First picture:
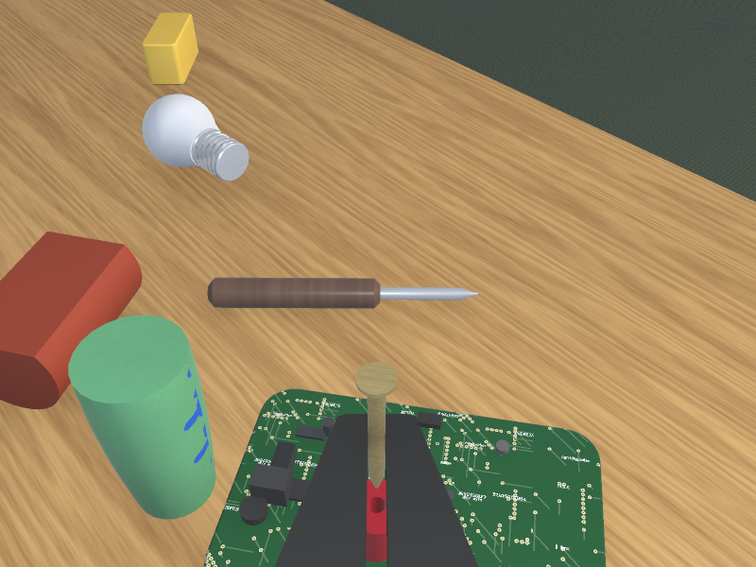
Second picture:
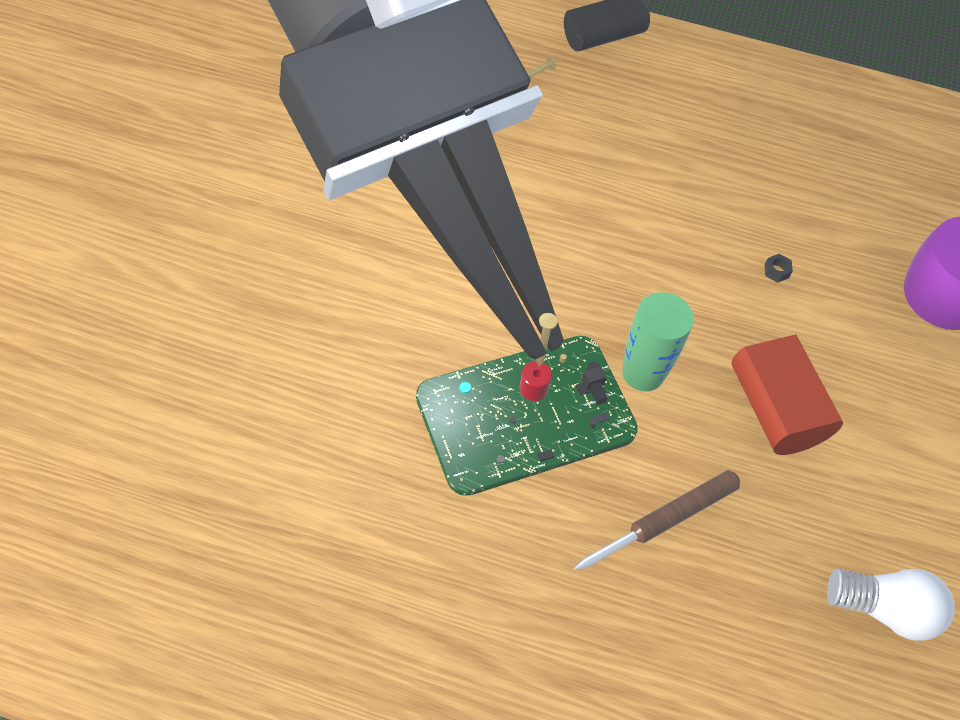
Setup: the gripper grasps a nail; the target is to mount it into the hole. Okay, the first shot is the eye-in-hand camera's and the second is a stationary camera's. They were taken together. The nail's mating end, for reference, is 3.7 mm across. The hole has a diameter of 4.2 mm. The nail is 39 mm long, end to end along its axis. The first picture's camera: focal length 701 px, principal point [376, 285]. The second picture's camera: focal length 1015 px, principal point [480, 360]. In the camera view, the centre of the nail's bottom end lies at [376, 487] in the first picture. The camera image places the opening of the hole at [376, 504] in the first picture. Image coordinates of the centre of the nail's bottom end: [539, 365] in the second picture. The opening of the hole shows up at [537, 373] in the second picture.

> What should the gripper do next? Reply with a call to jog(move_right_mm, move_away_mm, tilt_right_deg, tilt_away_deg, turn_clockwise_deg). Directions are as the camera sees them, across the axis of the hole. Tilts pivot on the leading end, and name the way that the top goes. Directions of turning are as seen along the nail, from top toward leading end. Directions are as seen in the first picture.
jog(0.0, -0.2, 0, 0, 0)
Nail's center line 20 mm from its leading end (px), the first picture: [376, 436]
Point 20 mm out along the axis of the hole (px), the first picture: [376, 457]
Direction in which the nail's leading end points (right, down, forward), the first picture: [0.00, 0.73, 0.68]
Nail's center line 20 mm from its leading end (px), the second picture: [543, 343]
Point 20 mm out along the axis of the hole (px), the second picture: [541, 351]
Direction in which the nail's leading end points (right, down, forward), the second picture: [-0.05, 0.51, 0.86]
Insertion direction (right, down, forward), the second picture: [-0.06, 0.51, 0.86]
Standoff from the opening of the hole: 7.4 mm
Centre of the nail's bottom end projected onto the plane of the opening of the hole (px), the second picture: [537, 373]
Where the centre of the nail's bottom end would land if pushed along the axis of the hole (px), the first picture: [376, 504]
